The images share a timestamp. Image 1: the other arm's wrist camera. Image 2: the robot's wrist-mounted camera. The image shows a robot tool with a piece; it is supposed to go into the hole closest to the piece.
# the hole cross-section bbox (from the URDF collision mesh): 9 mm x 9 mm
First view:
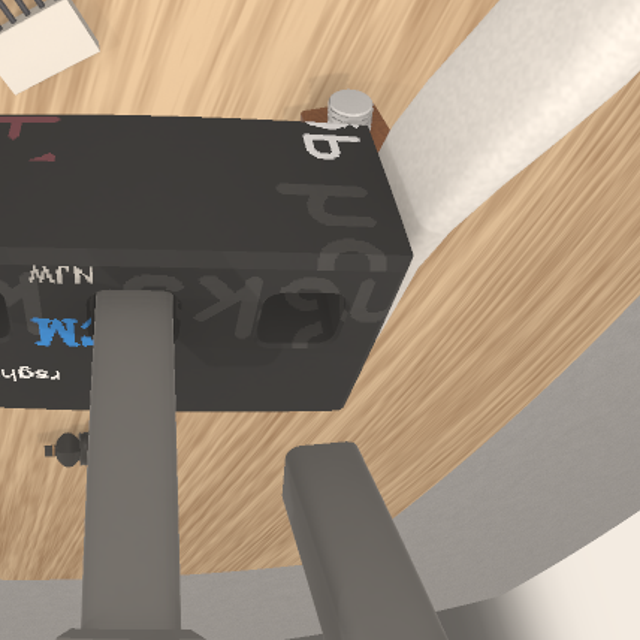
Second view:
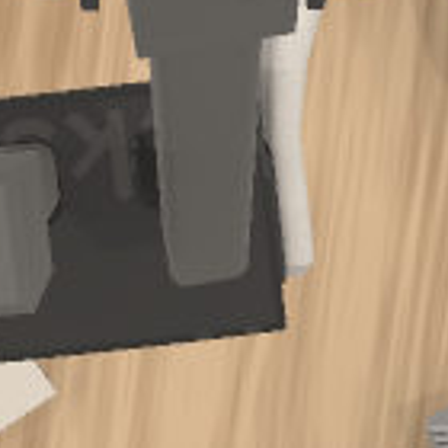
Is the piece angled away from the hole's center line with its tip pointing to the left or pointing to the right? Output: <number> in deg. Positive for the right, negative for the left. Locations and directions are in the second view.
2
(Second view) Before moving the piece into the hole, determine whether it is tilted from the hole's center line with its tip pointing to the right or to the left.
Right
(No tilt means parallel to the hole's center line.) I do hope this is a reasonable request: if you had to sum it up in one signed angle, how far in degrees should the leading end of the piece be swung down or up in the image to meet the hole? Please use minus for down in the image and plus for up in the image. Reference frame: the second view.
+27°
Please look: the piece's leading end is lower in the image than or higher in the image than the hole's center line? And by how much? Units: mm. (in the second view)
Lower, 7 mm
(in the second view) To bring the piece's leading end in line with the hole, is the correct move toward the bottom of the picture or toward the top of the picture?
Up
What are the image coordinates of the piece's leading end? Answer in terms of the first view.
(320, 473)
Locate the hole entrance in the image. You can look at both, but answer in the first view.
(301, 322)
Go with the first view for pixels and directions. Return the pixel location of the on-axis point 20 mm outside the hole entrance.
(327, 494)
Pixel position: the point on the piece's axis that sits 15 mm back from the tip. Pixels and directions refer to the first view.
(358, 573)
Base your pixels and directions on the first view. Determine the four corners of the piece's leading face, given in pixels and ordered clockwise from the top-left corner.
(286, 446), (360, 440), (351, 498), (281, 505)
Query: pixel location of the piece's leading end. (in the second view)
(204, 246)
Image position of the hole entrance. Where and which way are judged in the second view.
(175, 167)
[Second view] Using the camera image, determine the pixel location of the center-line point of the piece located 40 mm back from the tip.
(203, 73)
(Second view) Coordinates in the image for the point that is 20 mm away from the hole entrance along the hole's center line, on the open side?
(179, 181)
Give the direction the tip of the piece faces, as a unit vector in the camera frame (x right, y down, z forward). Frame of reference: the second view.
[0.01, 0.56, 0.83]
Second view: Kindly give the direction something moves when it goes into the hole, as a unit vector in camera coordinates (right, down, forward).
[-0.03, 0.11, 0.99]
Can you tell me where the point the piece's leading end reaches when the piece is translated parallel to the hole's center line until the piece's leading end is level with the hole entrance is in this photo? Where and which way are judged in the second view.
(199, 230)
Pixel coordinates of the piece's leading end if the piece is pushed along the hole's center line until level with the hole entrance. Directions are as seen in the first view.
(303, 360)
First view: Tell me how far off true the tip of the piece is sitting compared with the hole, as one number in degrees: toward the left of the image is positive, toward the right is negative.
9°
